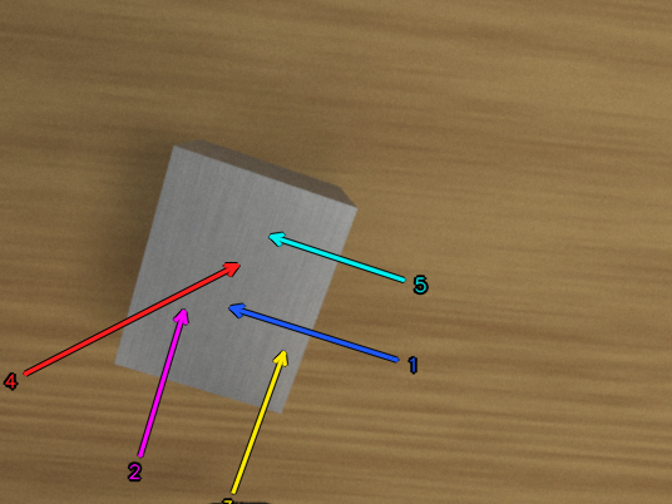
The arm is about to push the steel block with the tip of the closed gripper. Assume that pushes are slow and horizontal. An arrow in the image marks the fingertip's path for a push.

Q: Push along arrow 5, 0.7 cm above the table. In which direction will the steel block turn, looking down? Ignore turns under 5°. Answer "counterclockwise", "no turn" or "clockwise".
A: counterclockwise

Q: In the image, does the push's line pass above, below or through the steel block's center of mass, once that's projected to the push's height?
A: Above it

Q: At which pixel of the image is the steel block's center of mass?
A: [238, 266]

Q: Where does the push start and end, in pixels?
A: From [403, 279] to [271, 236]
